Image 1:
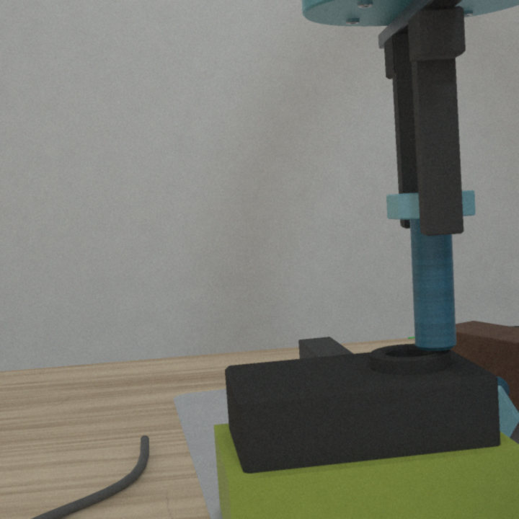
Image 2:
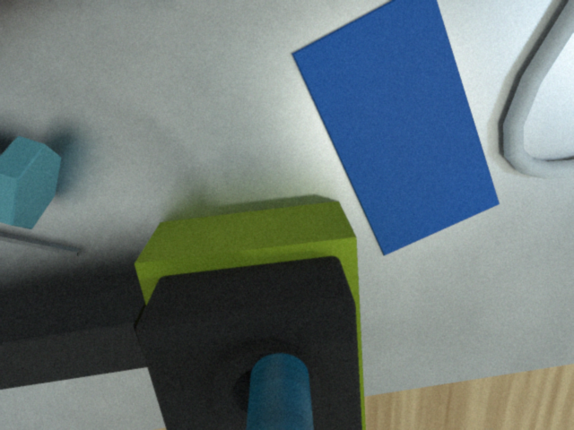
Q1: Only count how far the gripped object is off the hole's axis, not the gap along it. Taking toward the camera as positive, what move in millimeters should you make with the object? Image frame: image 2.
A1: -8.7 mm
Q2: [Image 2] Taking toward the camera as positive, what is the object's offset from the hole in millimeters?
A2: 8.7 mm
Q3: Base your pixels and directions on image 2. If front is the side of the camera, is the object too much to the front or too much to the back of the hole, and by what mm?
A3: Too much to the front, 8.7 mm.
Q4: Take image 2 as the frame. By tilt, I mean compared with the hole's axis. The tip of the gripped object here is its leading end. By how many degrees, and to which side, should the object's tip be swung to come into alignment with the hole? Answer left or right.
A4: 2 degrees, left
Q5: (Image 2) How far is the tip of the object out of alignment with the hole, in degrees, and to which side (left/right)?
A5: 2 degrees, right
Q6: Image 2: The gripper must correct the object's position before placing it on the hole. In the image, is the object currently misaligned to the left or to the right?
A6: To the right
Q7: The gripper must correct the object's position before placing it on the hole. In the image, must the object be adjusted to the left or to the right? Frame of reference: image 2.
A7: To the left
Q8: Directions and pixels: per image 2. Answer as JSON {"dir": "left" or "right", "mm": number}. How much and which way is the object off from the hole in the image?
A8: {"dir": "right", "mm": 3.5}
